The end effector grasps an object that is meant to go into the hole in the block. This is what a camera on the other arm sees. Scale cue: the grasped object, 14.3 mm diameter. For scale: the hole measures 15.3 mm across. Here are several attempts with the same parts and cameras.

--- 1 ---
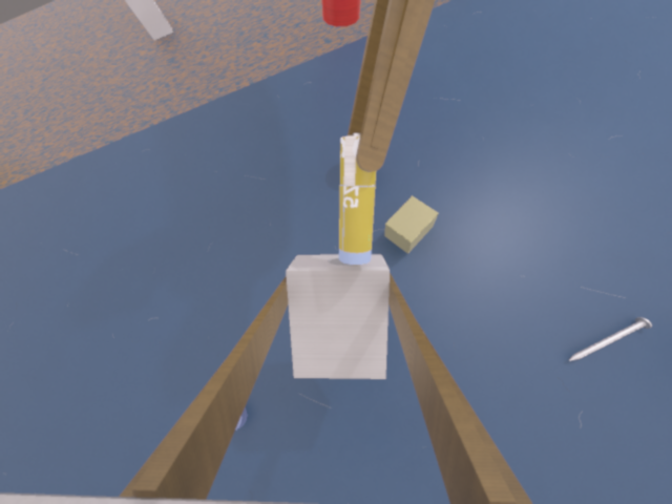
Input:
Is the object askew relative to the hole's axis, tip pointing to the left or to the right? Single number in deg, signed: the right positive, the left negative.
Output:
-2
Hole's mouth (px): (343, 260)

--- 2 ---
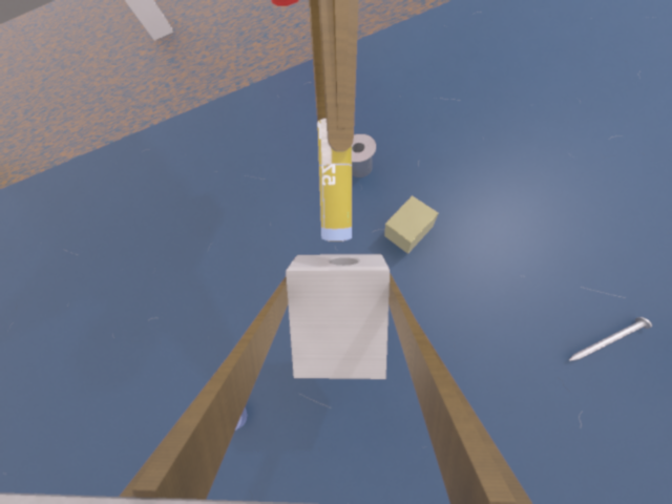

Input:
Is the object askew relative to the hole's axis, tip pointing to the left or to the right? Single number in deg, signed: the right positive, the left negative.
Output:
0
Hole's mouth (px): (343, 260)

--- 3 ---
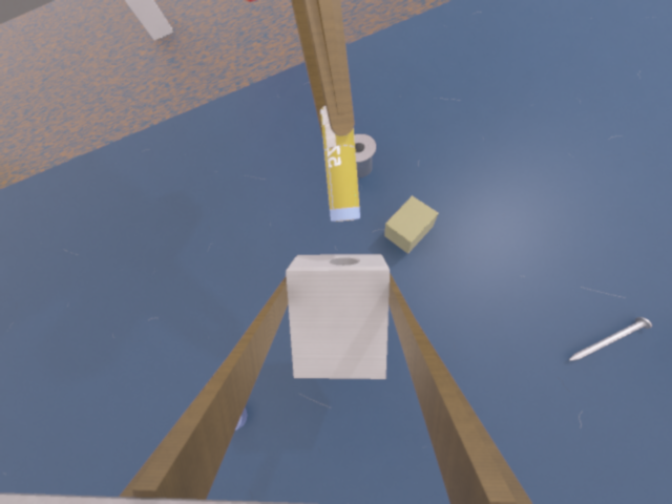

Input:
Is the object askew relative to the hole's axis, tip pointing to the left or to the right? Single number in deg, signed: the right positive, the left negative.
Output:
4
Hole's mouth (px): (343, 260)

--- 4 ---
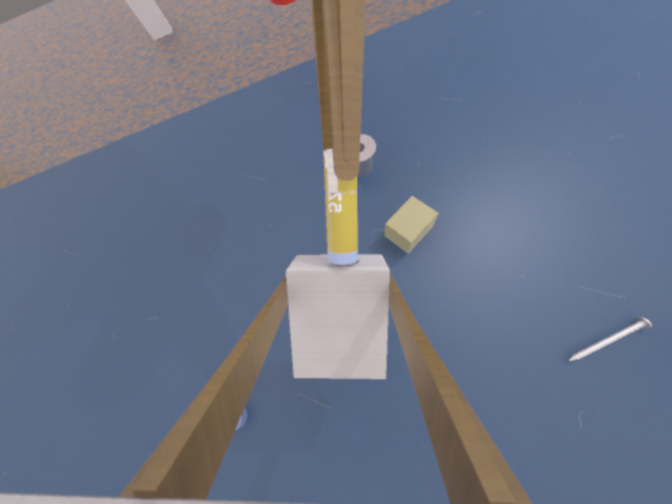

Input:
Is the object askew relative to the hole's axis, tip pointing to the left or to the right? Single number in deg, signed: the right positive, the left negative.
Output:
1
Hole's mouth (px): (343, 260)

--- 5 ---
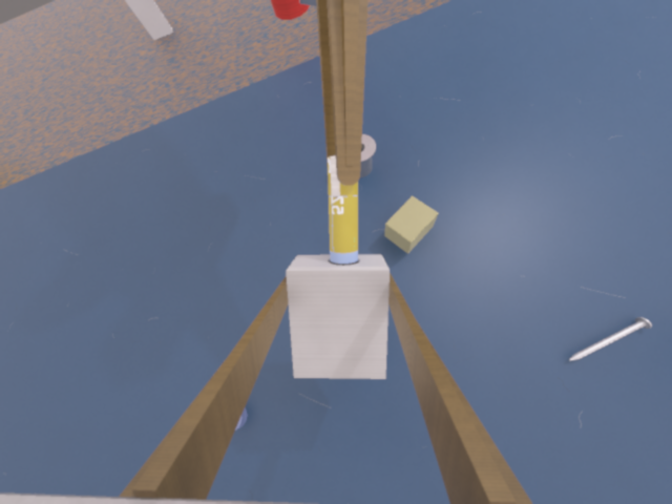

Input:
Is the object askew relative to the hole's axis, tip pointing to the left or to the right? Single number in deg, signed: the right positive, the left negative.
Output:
0
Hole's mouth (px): (343, 260)

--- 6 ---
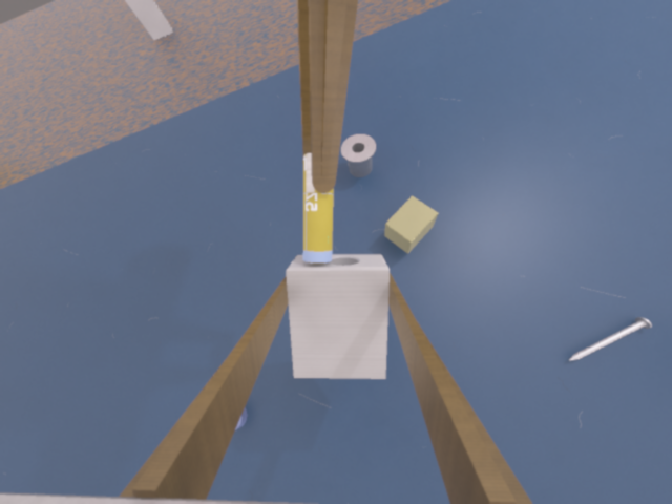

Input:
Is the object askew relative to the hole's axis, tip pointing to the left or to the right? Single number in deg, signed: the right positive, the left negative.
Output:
-3
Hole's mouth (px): (343, 260)
